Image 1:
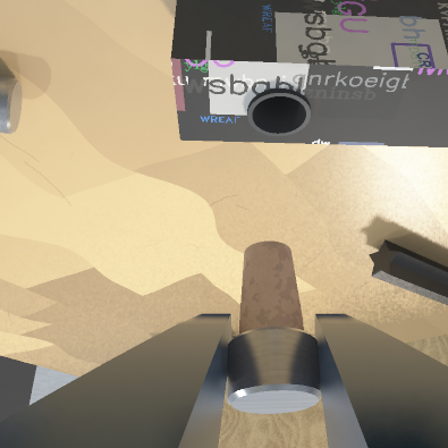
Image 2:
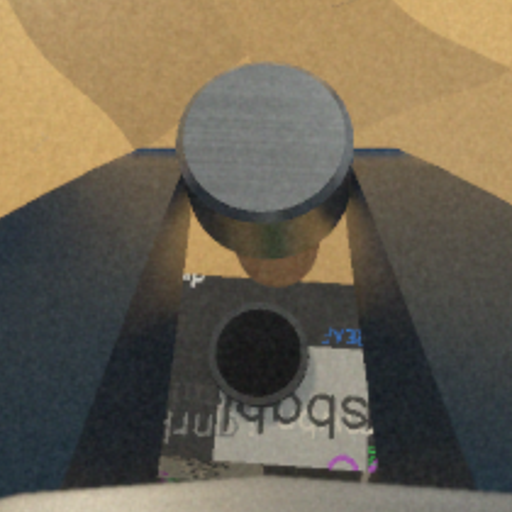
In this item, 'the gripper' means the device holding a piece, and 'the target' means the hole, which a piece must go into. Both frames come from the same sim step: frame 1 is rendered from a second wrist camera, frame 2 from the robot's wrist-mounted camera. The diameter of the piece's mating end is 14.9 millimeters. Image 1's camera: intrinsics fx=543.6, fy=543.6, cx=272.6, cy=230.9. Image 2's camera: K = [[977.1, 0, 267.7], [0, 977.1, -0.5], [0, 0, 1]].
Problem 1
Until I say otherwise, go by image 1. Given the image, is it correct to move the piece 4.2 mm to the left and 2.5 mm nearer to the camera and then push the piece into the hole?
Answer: No. That move goes the wrong way. Tilt the piece's rear end 2.0 degrees further from the camera, pivoting on its tip. Shift the piece 4.2 mm to the right and 2.5 mm nearer to the camera. Then guide it straight in.
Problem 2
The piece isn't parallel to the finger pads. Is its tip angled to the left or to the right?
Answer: left
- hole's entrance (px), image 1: [279, 115]
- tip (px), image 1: [267, 253]
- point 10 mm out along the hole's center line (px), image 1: [280, 142]
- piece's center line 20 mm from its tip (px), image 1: [271, 327]
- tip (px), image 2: [277, 246]
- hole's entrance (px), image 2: [258, 351]
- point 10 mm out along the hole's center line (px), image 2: [256, 334]
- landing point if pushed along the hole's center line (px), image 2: [281, 337]
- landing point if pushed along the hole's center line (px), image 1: [264, 121]
